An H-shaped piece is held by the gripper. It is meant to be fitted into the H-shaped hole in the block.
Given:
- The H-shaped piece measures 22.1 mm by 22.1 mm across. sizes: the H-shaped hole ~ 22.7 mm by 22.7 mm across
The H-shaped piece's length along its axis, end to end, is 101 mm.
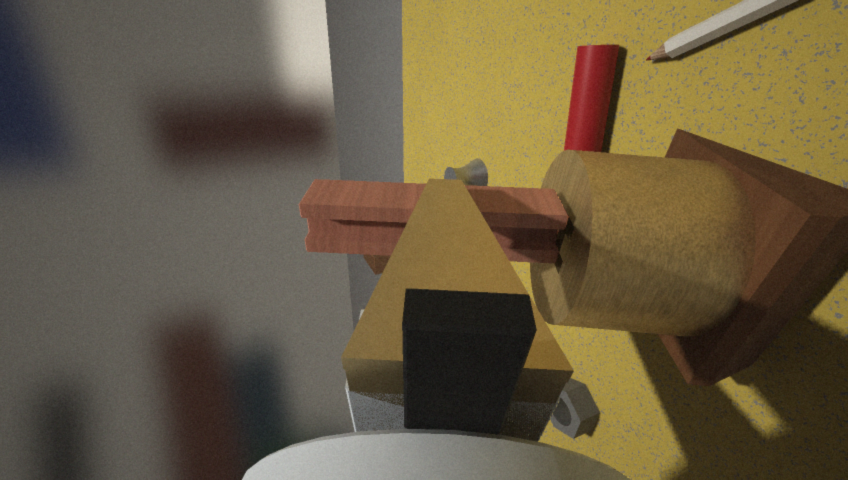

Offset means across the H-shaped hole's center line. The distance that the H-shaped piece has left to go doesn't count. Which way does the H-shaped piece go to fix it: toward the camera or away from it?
Away from the camera, 2.7 mm.

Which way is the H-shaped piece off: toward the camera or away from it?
Toward the camera, 2.7 mm.

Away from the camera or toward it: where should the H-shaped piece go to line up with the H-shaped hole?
Away from it

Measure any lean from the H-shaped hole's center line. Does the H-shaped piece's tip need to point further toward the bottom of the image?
Yes

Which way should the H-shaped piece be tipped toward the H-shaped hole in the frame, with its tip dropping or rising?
dropping

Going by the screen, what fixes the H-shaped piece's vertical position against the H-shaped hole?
Bring it lower

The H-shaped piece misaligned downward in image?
No

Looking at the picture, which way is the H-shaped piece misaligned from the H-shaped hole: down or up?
Up
